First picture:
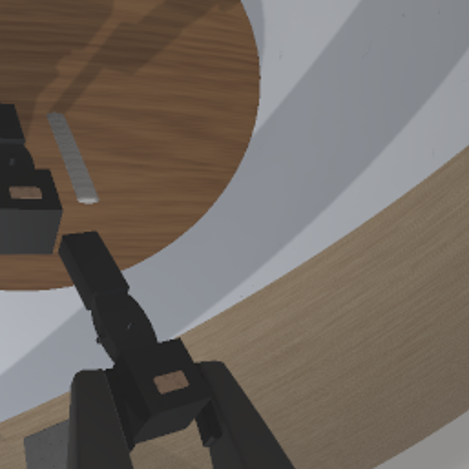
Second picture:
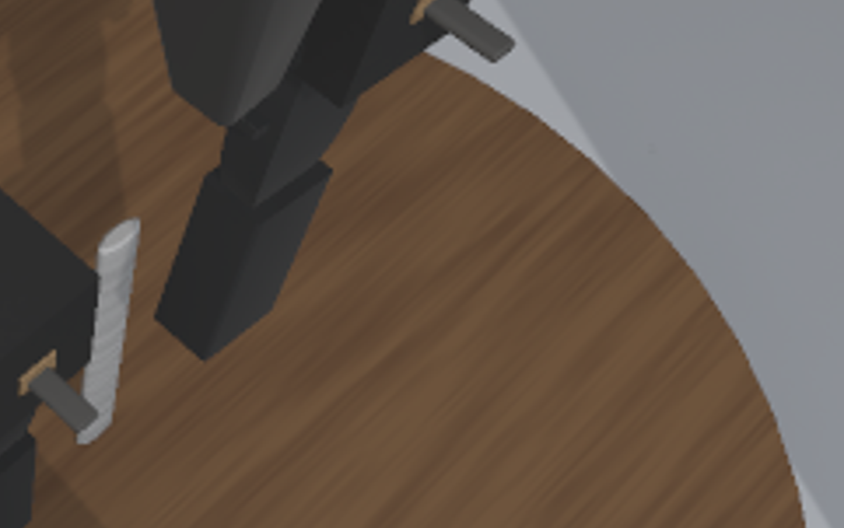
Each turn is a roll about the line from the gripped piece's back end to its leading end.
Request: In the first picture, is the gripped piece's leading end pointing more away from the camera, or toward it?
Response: Away
